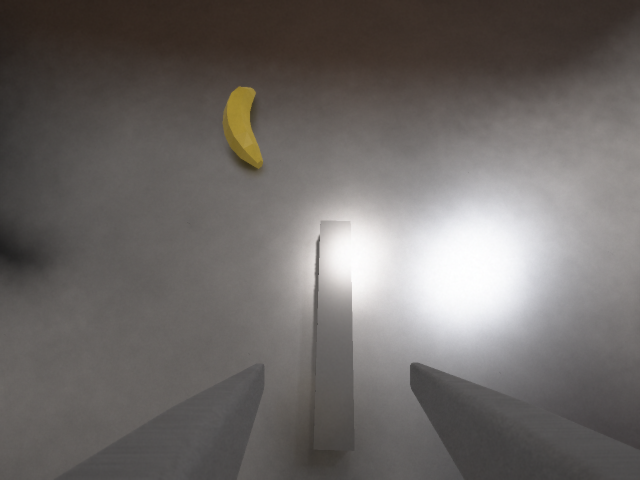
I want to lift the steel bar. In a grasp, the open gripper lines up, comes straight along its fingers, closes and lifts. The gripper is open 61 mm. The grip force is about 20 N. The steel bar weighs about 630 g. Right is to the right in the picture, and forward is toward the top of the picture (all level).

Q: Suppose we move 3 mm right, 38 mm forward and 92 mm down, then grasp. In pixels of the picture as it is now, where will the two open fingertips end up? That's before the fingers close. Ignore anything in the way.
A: (289, 334) and (376, 333)

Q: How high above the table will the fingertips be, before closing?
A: 10 mm

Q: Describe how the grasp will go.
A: It's held firmly, and lifts cleanly.

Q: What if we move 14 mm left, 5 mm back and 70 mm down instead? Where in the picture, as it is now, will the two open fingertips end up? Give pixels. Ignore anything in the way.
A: (255, 399) and (358, 398)

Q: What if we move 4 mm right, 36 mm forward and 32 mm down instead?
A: (283, 313) and (395, 312)
